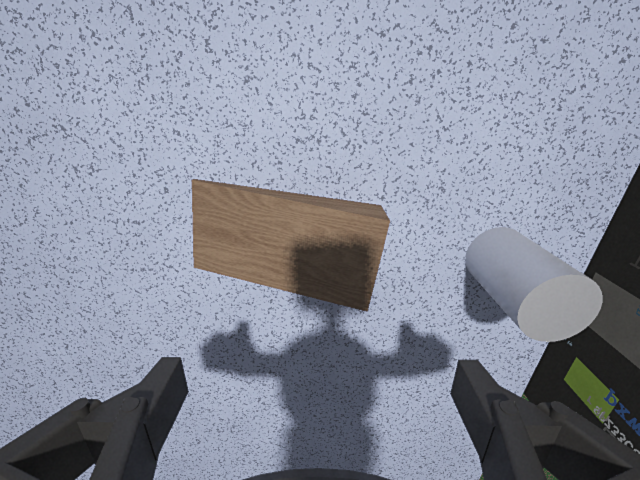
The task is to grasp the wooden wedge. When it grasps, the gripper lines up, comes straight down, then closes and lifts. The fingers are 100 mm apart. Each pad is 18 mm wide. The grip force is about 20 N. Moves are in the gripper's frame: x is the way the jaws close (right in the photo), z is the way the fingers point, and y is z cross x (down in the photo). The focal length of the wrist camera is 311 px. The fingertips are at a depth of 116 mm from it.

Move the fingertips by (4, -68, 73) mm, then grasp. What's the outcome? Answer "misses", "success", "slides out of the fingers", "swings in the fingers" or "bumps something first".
misses

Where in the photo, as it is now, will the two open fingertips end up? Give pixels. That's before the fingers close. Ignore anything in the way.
(229, 156) and (428, 158)
